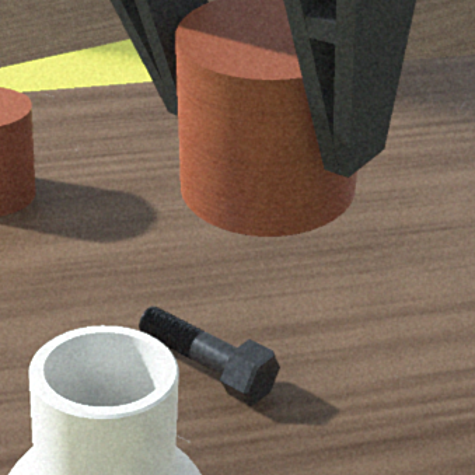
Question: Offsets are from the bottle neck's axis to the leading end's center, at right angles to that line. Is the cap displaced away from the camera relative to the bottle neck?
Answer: Yes
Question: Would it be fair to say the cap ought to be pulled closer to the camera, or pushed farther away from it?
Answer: pulled
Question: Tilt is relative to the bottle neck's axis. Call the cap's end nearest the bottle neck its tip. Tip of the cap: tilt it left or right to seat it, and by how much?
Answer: Left by 3°
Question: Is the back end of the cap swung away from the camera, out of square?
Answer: No
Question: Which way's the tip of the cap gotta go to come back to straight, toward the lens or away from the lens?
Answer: Toward
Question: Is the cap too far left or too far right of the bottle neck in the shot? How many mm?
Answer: Right, 27.1 mm
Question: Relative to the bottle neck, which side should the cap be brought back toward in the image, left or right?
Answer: Left
